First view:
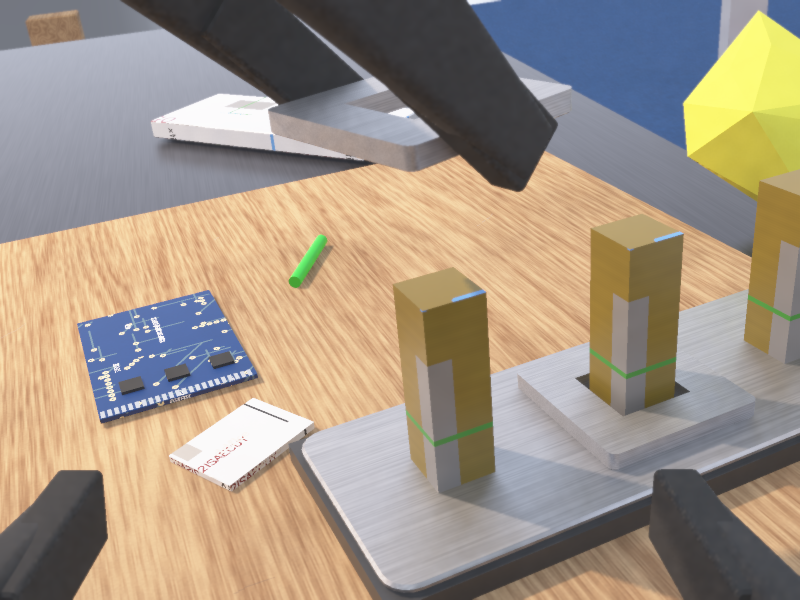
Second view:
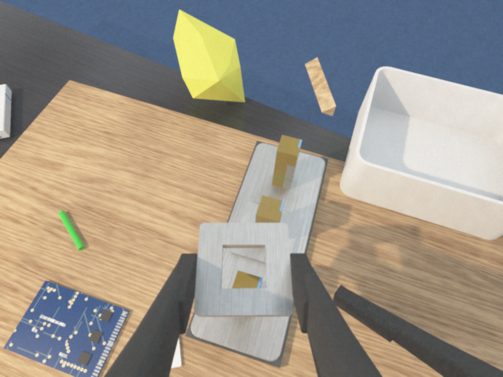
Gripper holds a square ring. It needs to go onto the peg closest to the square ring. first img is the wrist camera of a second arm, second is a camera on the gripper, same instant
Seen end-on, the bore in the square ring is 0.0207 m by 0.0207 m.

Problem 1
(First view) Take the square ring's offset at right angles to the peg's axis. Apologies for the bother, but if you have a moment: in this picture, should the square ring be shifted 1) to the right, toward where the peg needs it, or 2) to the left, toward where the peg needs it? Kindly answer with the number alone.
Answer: 1

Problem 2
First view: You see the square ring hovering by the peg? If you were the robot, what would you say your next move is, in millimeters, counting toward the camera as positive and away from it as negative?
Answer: +0.7 mm
